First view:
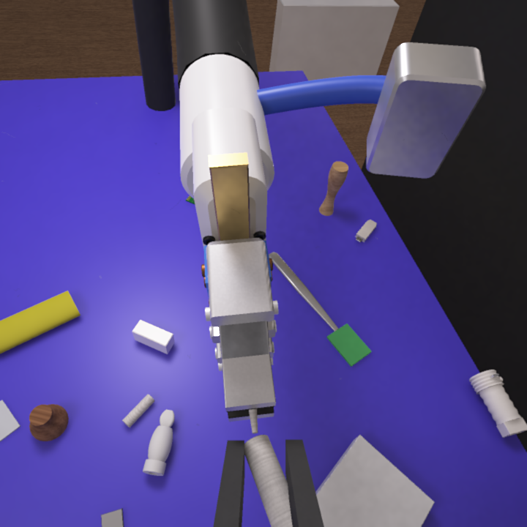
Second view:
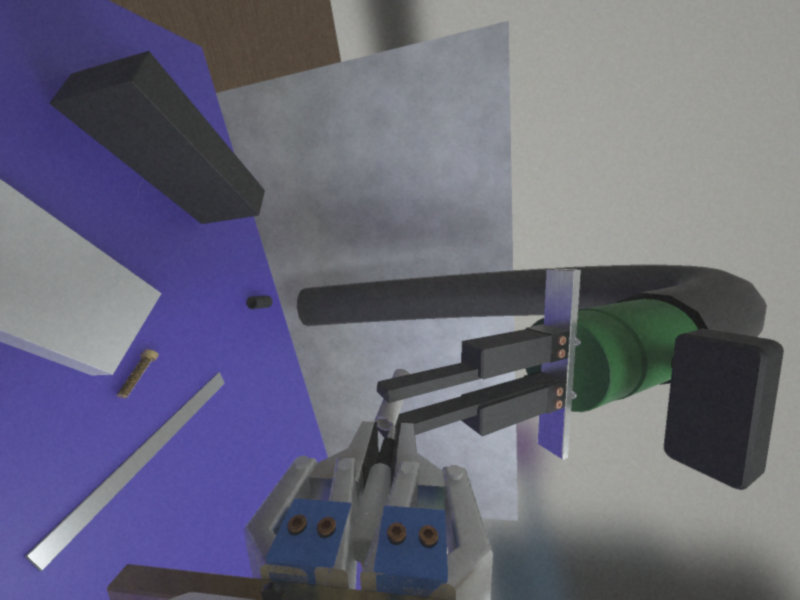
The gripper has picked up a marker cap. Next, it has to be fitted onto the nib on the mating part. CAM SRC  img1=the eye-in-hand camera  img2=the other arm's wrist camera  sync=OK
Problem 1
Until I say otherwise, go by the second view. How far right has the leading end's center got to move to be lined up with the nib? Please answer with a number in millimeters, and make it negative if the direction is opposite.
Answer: +4
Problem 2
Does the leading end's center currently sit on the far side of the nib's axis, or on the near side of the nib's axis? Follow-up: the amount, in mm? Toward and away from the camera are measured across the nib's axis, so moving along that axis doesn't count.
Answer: 1 mm to the far side
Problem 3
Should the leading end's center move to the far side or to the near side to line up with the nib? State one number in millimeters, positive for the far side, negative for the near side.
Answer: -1
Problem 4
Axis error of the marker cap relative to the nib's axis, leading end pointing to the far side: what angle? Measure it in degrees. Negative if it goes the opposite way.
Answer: +18
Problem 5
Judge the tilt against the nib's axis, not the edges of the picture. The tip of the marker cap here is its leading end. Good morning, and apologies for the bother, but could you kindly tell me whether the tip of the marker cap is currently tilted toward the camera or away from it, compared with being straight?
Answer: Away
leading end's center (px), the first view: (255,441)
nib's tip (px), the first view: (255,432)
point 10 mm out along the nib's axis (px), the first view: (258,466)
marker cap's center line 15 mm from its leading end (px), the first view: (272,487)
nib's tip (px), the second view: (393,427)
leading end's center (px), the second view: (384,424)
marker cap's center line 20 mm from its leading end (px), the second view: (396,390)
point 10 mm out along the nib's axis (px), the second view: (396,413)
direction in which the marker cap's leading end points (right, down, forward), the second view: [-0.29, 0.50, -0.82]
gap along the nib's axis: 2 mm
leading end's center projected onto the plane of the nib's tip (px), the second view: (383,426)
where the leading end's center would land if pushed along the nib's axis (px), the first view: (254,435)
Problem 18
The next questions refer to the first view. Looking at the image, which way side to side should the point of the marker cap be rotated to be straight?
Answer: Right
